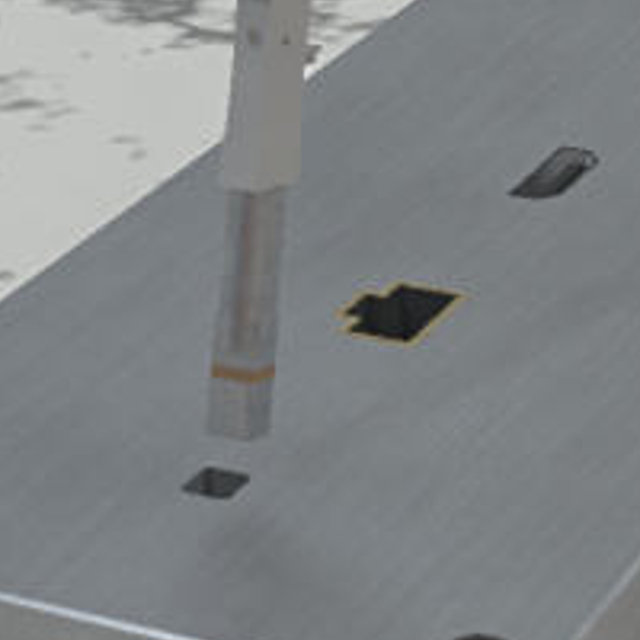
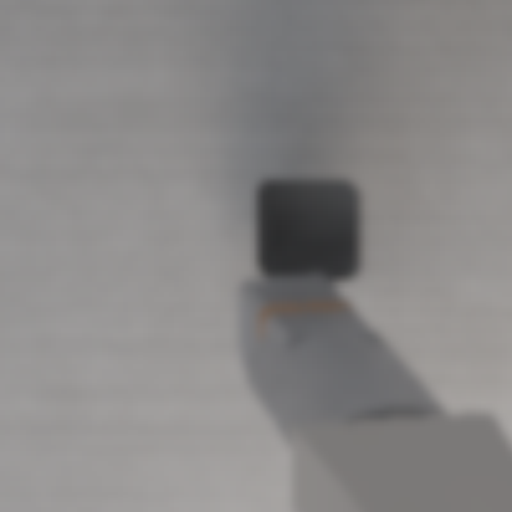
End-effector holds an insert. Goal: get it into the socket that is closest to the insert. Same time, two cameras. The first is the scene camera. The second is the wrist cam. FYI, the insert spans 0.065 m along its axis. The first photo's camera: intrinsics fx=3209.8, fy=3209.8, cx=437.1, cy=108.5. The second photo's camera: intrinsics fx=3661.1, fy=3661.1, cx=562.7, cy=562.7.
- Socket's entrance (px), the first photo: (216,483)
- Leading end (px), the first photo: (237,434)
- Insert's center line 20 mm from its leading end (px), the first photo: (255,218)
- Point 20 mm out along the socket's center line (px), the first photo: (204,287)
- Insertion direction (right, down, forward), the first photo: [0.03, 0.93, 0.38]
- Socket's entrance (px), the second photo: (308,230)
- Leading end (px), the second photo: (284,321)
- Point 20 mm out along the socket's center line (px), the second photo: (273,339)
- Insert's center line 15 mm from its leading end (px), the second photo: (351,407)
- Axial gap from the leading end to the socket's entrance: 6 mm
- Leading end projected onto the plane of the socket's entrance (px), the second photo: (294,289)
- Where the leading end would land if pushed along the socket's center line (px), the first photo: (240,493)

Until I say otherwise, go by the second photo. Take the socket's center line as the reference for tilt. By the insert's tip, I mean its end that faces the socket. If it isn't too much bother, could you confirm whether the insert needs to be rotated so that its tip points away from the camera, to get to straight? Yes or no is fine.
No

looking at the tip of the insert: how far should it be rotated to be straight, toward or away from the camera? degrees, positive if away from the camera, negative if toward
-5°

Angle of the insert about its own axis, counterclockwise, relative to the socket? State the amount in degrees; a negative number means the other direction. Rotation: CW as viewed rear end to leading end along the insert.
0

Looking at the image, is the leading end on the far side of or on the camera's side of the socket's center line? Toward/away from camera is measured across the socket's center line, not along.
Far side

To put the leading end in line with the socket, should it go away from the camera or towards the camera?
Towards

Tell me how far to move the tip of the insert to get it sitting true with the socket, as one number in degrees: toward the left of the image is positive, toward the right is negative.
-15°

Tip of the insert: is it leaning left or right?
Left.
